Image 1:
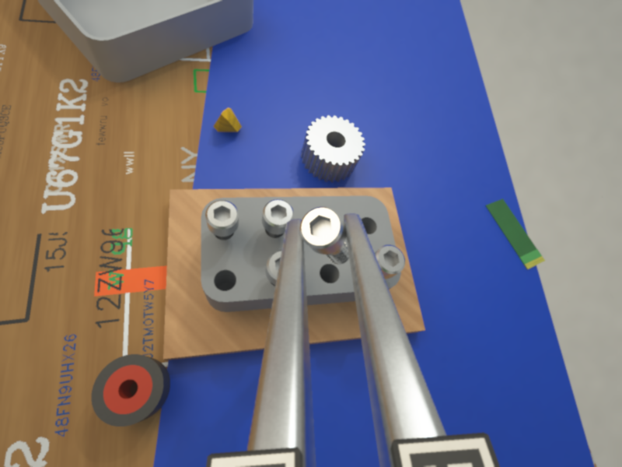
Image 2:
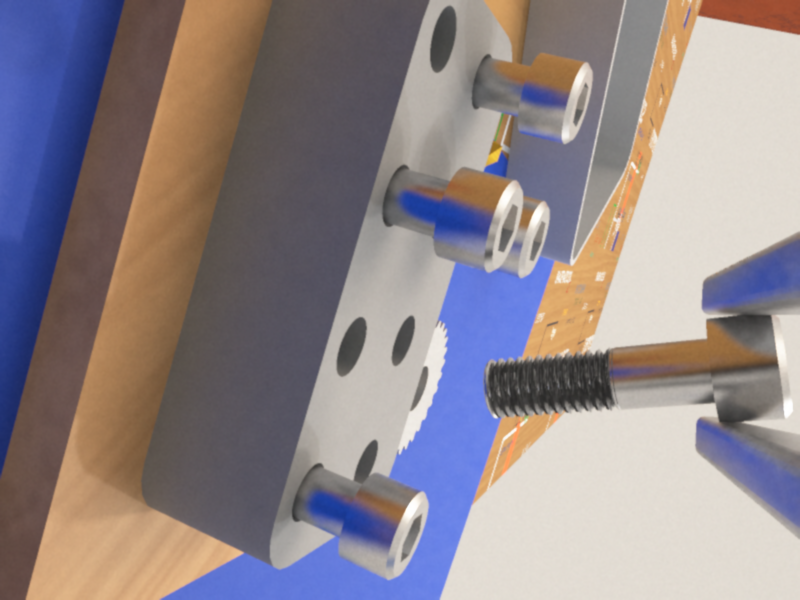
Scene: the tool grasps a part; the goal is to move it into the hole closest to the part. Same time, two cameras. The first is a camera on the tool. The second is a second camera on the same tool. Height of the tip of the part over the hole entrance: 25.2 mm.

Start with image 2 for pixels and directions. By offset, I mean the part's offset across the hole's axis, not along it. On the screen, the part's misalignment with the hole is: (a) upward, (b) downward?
(a) upward

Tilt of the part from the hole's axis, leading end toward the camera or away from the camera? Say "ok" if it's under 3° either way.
Away

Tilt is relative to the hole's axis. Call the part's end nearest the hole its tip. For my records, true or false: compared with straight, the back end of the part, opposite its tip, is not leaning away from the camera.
True

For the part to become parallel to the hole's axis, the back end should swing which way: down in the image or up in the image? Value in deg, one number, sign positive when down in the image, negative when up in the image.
24

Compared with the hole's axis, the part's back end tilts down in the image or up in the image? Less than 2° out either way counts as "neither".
Up

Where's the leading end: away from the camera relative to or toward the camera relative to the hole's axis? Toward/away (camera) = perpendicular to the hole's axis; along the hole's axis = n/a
Away

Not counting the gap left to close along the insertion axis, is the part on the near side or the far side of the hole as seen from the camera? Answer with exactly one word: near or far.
far
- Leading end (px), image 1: (339, 254)
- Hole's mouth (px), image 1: (329, 273)
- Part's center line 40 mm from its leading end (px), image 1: (322, 229)
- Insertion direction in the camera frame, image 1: [-0.19, 0.39, 0.90]
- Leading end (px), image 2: (492, 389)
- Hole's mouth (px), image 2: (351, 346)
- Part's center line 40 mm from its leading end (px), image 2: (754, 367)
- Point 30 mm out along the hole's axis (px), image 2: (515, 406)
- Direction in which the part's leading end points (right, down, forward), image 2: [-0.91, 0.12, 0.39]
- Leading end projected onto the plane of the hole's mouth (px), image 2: (357, 340)
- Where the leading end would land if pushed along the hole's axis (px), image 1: (327, 270)

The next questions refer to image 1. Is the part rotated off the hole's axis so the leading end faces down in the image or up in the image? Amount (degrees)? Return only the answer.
Up, 7°

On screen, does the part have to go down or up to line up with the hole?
Down
